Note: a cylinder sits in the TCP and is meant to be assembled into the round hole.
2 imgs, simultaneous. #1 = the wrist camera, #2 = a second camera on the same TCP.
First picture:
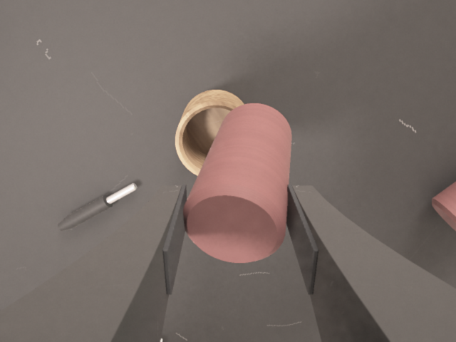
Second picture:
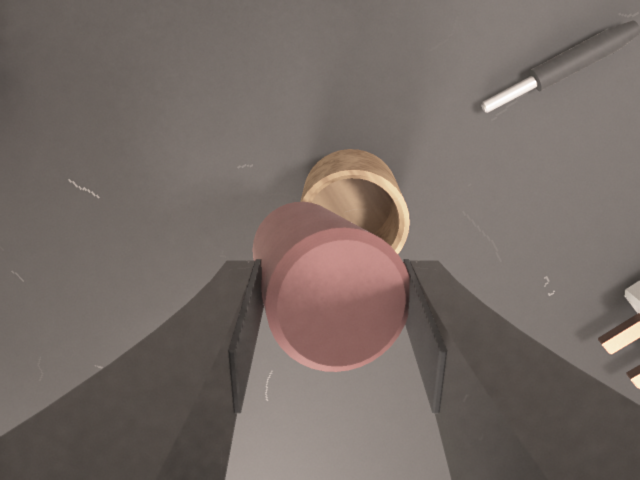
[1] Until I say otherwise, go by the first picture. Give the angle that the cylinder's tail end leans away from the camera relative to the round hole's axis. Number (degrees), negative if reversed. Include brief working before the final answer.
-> Leading end at (255, 134)
50 mm back along its center line: (234, 217)
If it were straight, that would be at (276, 187)
The difference has a component of 25.9 px further from the camera
At about 3.22 px/mm, that's 25.9 / 3.22 = 8.0 mm
Its tail end leans asin(8.0 / 50) = 9° that way, so its leading end points nearer to the camera
=> 9
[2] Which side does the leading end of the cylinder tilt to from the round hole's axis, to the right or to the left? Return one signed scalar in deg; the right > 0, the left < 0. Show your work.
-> Leading end at (255, 134)
50 mm back along its center line: (234, 217)
If it were straight, that would be at (276, 187)
The difference has a component of 46.7 px to the left
At about 3.66 px/mm, that's 46.7 / 3.66 = 12.8 mm
Its tail end leans asin(12.8 / 50) = 15° that way, so its leading end points to the right
=> 15
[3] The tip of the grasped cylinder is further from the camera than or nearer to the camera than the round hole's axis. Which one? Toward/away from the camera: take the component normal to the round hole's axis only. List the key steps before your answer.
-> The first picture: leading end at (255, 134), round hole at (216, 142)
The second picture: leading end at (300, 248), round hole at (352, 225)
Let g be the gap along the axis, d the offset away from the first picture's camera, and s the offset to the right in the first picture
s ≈ 16.6 mm
In the first picture it looks -3.0 mm out along the axis: 0.3 g + 0.94 d - 0.18 s = -3.0
In the second picture it looks 5.7 mm out along the axis: 0.35 g - 0.93 d + 0.08 s = 5.7
Solving: g = 6.7 mm, d = -2.2 mm
=> Nearer
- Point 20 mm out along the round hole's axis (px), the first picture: (216, 158)
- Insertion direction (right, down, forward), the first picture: [-0.04, -0.38, 0.92]
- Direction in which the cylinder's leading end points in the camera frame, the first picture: [0.19, -0.56, 0.81]
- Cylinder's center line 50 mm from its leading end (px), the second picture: (336, 296)
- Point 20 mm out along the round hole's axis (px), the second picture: (354, 250)
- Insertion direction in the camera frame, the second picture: [0.04, -0.38, 0.92]
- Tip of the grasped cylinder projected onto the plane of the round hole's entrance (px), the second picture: (301, 240)
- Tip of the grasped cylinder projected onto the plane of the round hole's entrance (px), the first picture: (253, 130)
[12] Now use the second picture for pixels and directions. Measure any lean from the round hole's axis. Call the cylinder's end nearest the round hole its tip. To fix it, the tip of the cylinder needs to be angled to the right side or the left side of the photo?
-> It needs to be angled to the right side.
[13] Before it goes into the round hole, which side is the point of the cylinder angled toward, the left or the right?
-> It's angled toward the left.
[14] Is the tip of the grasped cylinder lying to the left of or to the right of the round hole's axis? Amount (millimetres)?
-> Left, 15.6 mm
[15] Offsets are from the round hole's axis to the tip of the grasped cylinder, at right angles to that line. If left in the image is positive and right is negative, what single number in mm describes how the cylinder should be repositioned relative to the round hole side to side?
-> -15.6 mm
